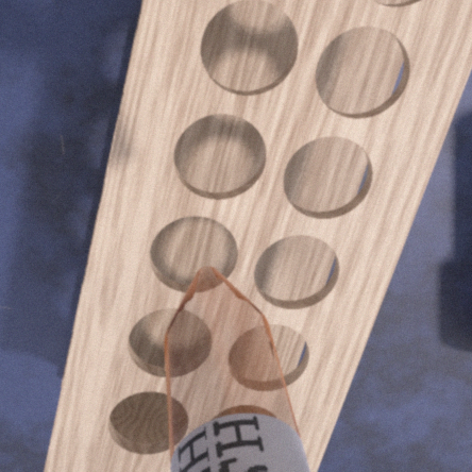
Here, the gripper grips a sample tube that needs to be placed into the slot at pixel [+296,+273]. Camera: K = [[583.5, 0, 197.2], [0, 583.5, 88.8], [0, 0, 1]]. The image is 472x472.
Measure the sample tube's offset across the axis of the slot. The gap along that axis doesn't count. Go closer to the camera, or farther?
Farther.

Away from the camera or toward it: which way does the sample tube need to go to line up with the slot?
away

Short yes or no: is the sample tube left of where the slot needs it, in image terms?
Yes

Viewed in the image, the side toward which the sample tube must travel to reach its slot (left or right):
Right

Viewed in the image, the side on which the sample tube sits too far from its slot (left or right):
Left

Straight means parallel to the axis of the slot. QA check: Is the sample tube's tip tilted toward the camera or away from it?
The tip is tilted 5° toward the camera.
